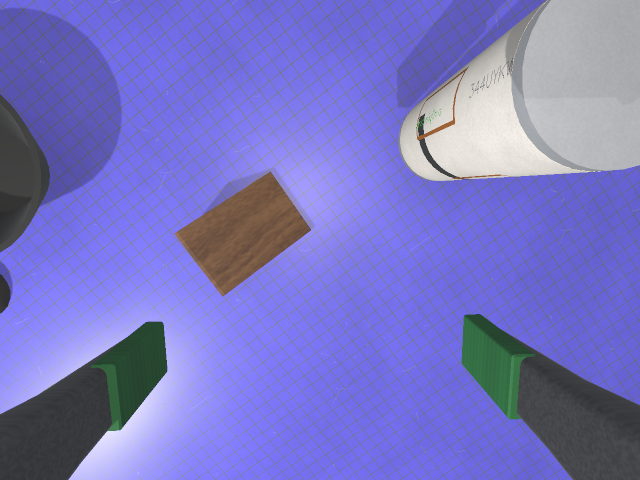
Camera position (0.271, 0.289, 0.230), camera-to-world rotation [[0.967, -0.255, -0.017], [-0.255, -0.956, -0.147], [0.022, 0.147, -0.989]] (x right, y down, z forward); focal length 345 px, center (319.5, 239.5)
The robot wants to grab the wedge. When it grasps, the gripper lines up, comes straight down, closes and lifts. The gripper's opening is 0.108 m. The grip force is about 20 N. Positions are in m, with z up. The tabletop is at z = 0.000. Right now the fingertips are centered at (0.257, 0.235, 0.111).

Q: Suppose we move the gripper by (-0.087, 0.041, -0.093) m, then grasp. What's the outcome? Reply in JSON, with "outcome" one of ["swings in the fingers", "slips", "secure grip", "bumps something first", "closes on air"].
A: {"outcome": "bumps something first"}

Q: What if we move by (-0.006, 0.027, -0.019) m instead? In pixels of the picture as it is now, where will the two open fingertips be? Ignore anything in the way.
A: (149, 269) and (415, 263)

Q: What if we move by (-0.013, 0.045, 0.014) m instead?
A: (60, 241) and (412, 235)

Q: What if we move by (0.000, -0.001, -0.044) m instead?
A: (204, 308) and (424, 303)

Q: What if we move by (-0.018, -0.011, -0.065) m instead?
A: (190, 319) and (384, 315)

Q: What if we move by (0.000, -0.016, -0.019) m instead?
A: (197, 362) and (450, 355)

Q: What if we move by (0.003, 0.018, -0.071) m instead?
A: (213, 257) and (406, 253)

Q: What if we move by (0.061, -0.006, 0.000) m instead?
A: (333, 319) and (627, 312)

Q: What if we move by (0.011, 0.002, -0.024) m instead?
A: (213, 310) and (462, 305)
